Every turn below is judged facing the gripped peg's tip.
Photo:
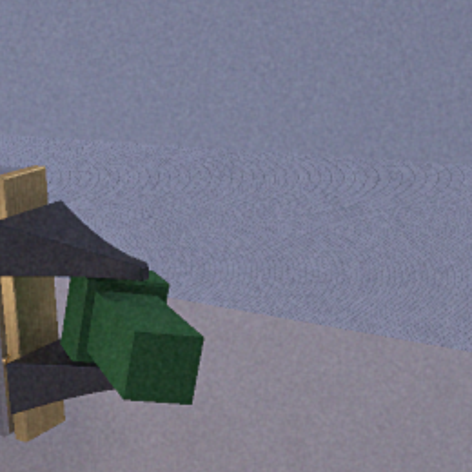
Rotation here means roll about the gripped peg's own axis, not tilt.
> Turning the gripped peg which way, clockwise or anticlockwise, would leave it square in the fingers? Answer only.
Anticlockwise

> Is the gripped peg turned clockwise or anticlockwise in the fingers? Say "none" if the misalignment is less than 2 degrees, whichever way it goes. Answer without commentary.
Clockwise
